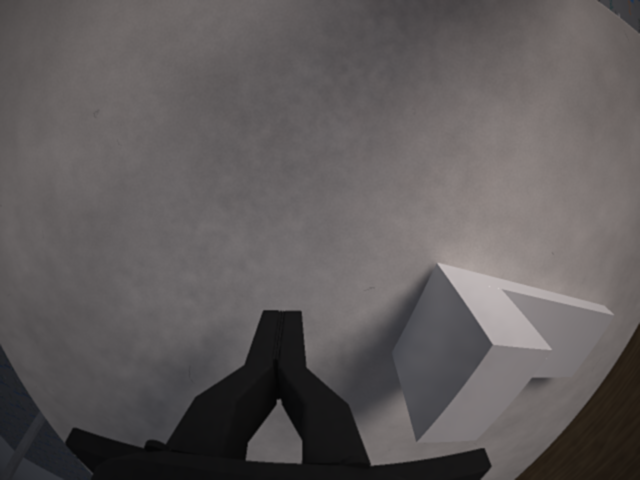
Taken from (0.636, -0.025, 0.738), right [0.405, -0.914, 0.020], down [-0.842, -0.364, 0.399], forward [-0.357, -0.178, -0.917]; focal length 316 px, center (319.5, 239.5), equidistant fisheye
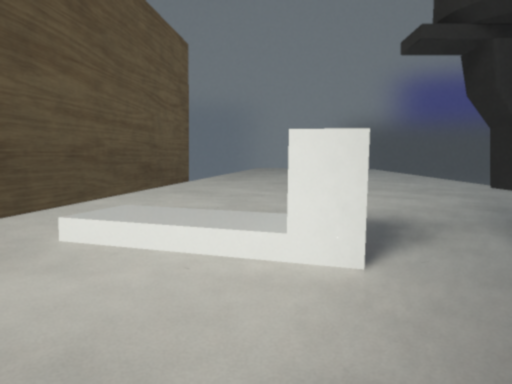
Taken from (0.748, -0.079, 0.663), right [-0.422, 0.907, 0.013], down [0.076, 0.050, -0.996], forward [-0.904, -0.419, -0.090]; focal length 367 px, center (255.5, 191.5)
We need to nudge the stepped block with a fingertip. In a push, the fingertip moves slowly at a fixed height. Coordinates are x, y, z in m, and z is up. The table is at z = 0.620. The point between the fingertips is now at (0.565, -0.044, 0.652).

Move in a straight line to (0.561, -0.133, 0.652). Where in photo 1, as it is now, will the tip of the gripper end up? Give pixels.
(464, 386)

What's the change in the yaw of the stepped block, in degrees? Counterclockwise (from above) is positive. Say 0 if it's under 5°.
16

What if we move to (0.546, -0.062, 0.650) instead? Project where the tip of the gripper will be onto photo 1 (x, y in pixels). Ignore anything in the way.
(310, 375)

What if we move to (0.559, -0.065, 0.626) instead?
(328, 319)

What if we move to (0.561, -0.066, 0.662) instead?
(337, 377)

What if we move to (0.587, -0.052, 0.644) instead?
(329, 280)

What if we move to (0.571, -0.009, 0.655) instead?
(190, 290)

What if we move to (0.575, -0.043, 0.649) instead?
(291, 307)

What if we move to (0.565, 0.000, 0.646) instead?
(173, 279)
